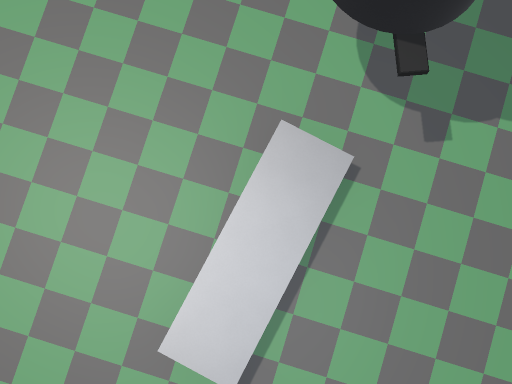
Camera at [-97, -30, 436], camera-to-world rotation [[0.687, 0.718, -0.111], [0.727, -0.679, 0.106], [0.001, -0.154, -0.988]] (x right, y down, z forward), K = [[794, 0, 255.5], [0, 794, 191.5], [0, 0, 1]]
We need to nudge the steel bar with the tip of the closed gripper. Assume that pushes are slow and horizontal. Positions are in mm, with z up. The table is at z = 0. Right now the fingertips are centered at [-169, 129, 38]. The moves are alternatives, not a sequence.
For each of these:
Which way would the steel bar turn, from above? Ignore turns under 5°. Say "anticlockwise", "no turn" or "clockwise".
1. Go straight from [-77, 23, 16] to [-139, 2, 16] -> anticlockwise
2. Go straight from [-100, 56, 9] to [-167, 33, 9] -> anticlockwise
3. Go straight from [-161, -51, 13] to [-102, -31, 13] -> anticlockwise
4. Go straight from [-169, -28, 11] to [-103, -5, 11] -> anticlockwise
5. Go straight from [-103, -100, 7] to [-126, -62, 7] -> clockwise
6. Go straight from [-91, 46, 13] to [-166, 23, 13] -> anticlockwise
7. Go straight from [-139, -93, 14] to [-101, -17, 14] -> anticlockwise
